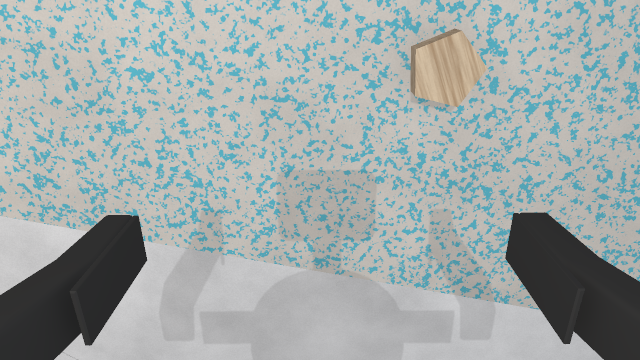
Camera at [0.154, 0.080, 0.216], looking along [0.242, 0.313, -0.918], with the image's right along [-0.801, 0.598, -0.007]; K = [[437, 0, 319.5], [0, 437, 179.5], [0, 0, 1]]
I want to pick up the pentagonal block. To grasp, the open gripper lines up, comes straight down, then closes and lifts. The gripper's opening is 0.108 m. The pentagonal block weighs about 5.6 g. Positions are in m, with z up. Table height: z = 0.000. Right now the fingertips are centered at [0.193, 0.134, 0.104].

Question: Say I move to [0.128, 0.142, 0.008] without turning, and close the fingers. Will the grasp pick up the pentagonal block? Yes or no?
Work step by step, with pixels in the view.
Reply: Open fingertips: [331, 72] and [562, 70]
Their height above the table: 0.008 m
Way in: clear.
The fingers overlap it by 0.004 m from their tips.
Width at the pads: 0.032 m
Once gripped, the pads press on it head-on.
Weight: about 5.6 g
Center of mass: [444, 68], 0.001 m horizontally from the middle of where it's gripped
The pads can hold that.
Answer: Yes

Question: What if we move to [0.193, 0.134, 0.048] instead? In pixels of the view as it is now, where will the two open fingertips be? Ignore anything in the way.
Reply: [194, 167] and [455, 165]

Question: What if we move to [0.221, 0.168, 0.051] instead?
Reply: [198, 261] and [440, 259]

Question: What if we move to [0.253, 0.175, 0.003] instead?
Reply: [189, 249] and [378, 248]
